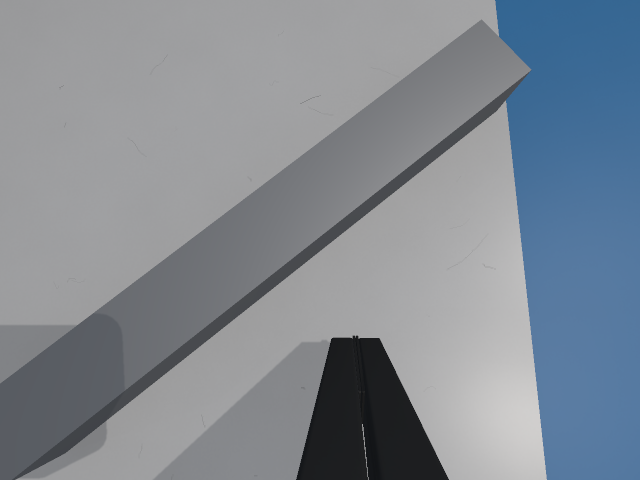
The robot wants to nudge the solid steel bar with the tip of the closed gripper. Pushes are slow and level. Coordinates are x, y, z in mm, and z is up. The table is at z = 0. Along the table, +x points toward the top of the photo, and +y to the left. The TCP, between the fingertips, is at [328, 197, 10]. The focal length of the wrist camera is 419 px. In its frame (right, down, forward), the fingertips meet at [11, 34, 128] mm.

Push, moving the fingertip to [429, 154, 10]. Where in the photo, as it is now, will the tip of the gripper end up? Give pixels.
[473, 51]

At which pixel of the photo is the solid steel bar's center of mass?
[271, 238]

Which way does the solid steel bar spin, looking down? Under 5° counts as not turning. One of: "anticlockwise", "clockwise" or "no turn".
anticlockwise
